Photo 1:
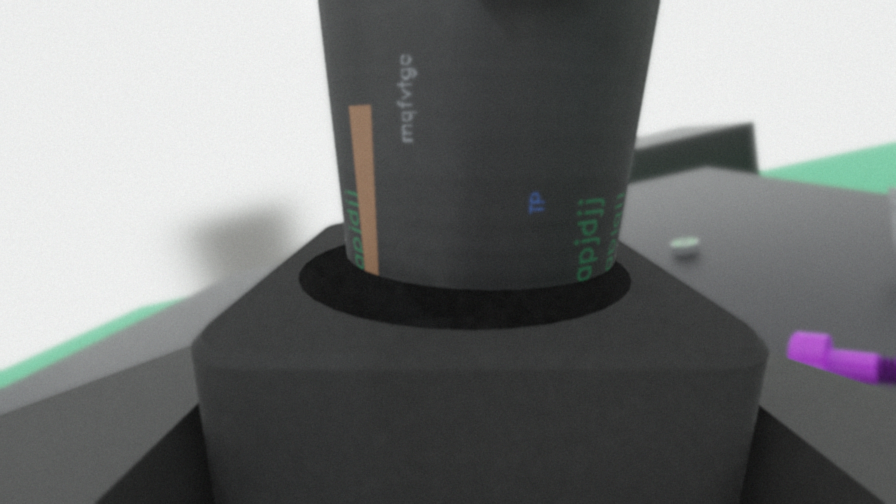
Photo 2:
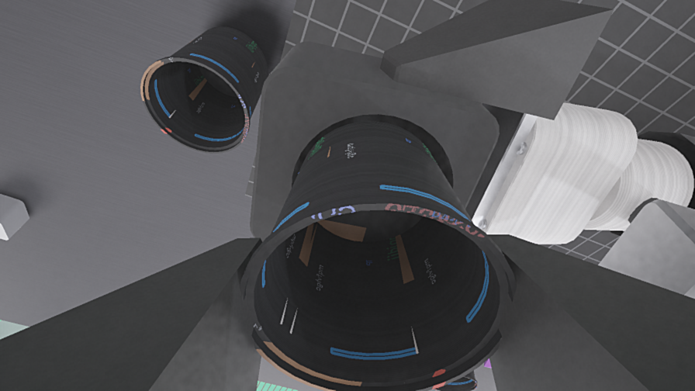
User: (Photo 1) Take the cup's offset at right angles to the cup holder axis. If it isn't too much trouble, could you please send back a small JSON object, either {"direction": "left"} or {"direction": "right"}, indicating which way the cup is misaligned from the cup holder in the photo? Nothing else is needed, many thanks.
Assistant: {"direction": "right"}
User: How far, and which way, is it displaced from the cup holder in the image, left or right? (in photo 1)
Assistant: 3 mm right
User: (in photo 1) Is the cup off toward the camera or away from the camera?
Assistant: away from the camera
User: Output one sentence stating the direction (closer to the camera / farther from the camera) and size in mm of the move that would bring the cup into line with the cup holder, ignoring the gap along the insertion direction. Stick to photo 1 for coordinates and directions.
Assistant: Move it 2 mm closer to the camera.
